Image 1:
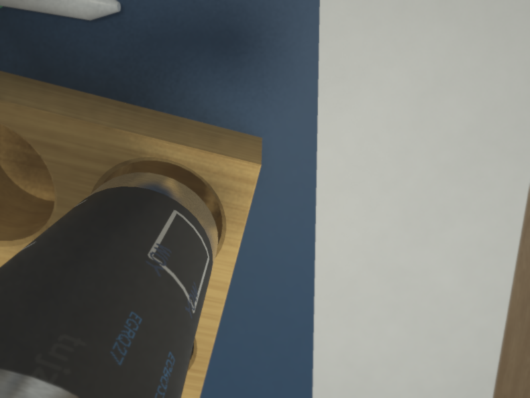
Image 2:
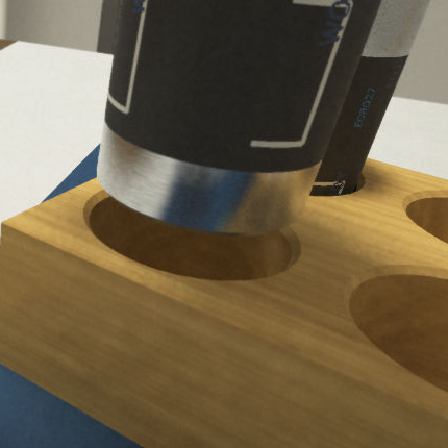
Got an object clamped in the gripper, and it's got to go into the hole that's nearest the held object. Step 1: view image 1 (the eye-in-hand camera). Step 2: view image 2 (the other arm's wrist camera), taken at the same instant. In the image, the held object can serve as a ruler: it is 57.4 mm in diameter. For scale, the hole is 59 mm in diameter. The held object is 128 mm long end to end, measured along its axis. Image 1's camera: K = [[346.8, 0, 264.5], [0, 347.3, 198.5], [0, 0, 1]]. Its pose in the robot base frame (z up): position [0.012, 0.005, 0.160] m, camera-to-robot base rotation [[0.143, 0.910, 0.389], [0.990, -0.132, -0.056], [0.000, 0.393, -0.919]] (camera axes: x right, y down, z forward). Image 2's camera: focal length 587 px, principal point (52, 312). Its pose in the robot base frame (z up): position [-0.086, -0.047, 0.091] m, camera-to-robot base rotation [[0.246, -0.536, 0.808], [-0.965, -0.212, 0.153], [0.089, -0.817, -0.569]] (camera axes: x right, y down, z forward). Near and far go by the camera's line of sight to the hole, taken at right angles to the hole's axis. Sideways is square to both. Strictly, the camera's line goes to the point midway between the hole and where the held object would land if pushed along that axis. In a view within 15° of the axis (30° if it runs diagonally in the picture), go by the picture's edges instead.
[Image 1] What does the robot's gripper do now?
It's lined up and straight, so slide it straight in.
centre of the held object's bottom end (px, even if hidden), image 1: (152, 233)
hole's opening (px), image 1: (157, 223)
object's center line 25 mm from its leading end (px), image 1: (131, 267)
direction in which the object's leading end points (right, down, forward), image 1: [0.01, -0.39, 0.92]
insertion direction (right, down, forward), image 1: [0.00, -0.39, 0.92]
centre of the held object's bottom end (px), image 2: (196, 191)
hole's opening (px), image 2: (190, 223)
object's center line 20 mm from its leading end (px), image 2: (214, 120)
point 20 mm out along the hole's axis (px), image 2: (206, 157)
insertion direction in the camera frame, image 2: [-0.09, 0.82, 0.57]
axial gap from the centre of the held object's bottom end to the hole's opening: 9.9 mm
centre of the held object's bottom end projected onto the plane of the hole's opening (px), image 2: (188, 223)
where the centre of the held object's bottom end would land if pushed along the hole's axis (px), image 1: (158, 223)
